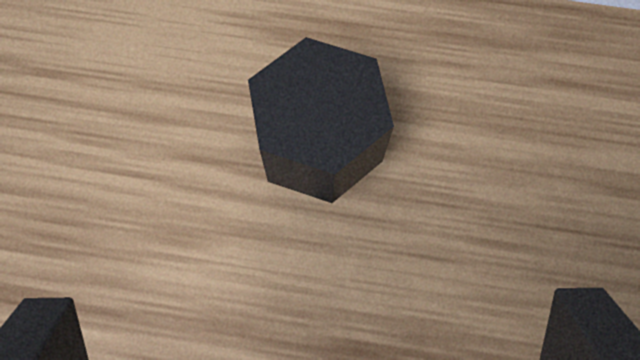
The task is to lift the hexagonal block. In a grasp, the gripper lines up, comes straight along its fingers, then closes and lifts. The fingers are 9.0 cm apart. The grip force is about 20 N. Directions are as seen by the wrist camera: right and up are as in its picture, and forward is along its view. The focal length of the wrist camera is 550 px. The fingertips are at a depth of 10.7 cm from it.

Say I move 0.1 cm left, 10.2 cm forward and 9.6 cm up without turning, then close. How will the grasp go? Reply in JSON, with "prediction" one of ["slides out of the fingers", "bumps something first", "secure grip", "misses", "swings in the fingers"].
{"prediction": "misses"}

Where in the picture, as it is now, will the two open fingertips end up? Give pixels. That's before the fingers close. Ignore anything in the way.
(197, 9) and (433, 6)
